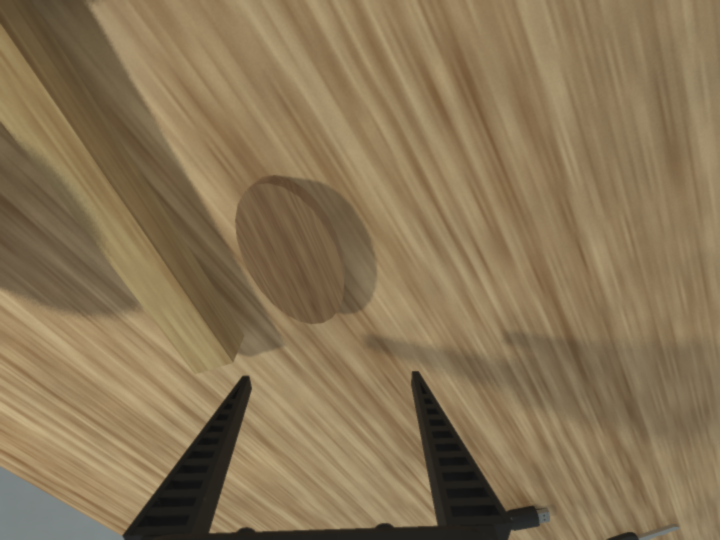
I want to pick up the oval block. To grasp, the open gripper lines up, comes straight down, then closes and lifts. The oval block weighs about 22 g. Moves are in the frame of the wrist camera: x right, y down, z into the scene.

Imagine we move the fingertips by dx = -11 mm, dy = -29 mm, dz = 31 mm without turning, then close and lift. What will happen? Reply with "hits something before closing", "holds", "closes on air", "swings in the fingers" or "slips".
slips
